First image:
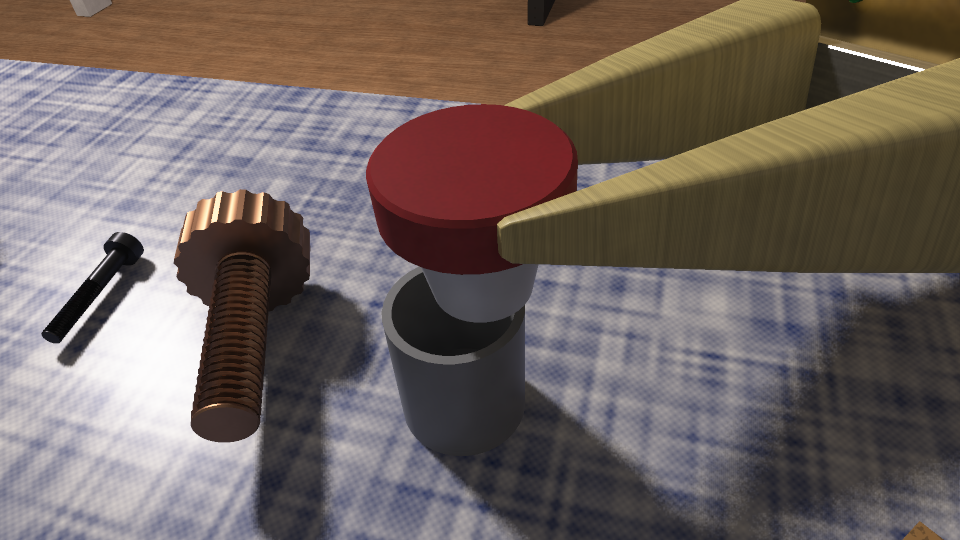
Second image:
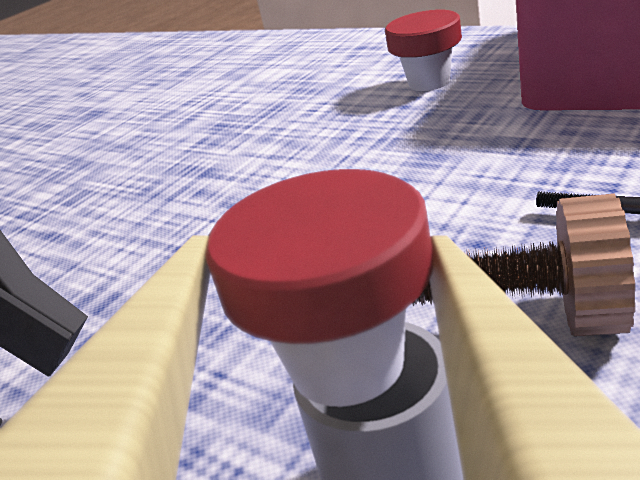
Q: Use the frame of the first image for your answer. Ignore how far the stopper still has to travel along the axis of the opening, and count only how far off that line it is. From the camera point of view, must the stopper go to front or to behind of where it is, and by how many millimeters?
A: To behind, 1.8 mm
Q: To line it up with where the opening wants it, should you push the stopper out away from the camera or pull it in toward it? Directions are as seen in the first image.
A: Push out
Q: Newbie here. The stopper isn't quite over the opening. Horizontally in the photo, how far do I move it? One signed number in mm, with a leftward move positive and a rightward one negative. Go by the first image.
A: +7.2 mm
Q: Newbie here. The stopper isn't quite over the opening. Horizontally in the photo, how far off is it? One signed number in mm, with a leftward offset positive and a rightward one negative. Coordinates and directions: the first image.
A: -7.2 mm
